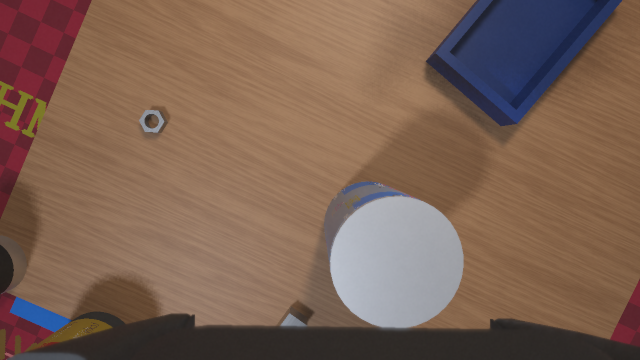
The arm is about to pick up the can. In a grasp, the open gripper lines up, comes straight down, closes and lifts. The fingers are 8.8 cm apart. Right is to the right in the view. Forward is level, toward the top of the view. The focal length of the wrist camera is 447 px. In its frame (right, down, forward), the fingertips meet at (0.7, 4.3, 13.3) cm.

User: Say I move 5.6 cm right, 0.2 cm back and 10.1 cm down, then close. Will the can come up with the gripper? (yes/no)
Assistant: no
